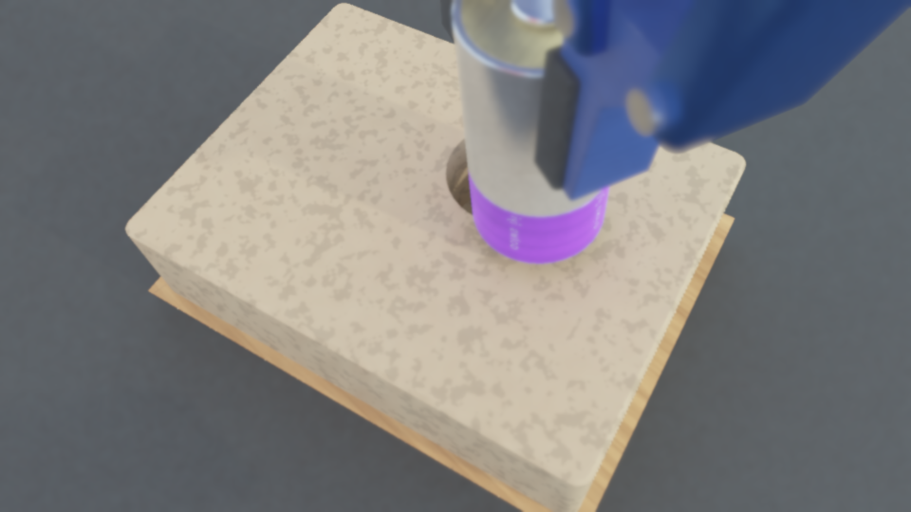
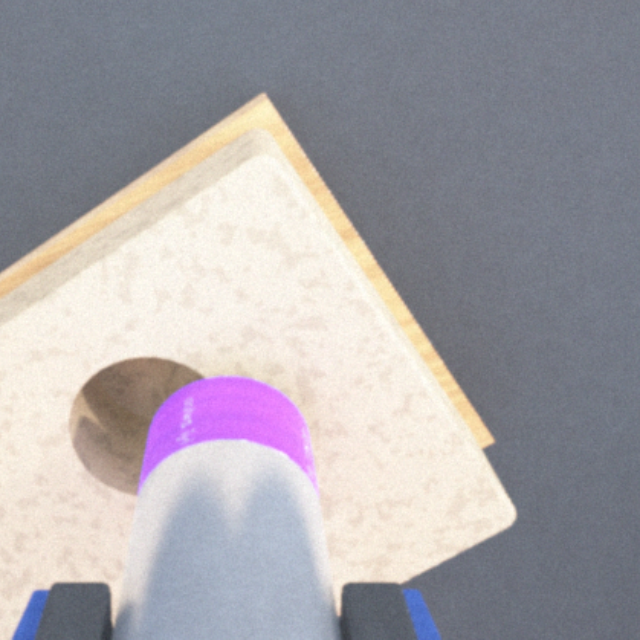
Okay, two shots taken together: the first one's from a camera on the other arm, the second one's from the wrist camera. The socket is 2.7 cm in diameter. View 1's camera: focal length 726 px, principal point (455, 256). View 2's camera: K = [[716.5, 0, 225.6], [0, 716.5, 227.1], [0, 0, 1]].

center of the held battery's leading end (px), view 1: (538, 207)
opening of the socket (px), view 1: (509, 172)
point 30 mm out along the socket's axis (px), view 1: (512, 67)
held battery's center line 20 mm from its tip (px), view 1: (540, 143)
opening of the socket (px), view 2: (149, 429)
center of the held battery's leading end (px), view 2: (228, 445)
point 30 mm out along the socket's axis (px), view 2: (124, 564)
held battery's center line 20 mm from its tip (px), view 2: (227, 536)
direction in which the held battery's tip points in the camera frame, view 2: [0.01, -0.33, 0.94]
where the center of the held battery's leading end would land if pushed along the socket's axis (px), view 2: (228, 431)
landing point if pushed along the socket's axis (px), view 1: (537, 218)

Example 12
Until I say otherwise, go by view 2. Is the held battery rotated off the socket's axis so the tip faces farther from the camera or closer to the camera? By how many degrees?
2.0° closer

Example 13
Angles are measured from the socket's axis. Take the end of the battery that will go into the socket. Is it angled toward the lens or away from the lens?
Toward the lens
